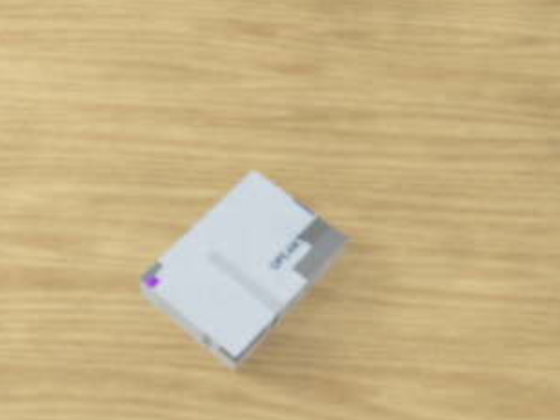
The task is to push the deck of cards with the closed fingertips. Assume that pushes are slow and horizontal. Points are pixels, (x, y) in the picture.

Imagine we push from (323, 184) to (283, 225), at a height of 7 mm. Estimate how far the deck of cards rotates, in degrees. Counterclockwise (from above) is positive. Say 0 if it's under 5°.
0
